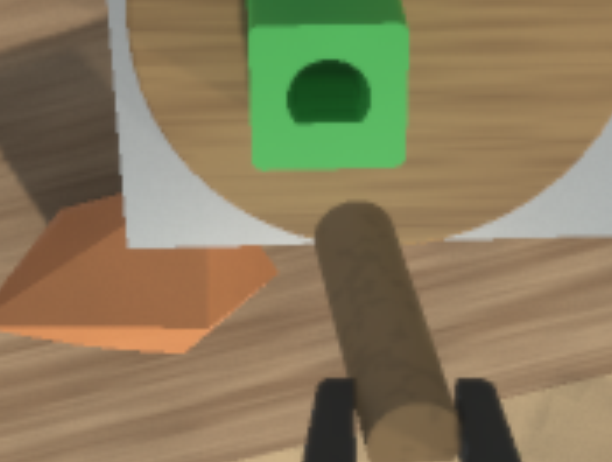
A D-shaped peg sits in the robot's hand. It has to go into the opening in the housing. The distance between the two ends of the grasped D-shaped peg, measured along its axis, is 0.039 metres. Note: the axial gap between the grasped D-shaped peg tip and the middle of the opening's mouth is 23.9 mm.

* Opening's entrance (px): [328, 98]
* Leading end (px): [354, 236]
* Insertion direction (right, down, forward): [-0.05, -0.55, 0.83]
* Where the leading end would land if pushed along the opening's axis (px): [341, 143]
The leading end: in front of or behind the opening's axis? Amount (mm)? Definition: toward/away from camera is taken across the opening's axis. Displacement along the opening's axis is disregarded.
6.6 mm behind
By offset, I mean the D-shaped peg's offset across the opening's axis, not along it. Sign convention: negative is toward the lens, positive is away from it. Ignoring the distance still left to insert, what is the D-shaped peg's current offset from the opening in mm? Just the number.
6.6
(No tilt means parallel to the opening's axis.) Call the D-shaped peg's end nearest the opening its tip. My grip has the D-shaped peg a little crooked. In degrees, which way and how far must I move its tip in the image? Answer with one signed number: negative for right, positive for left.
-5°
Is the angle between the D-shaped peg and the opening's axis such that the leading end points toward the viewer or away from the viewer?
Toward
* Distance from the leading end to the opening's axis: 6.6 mm
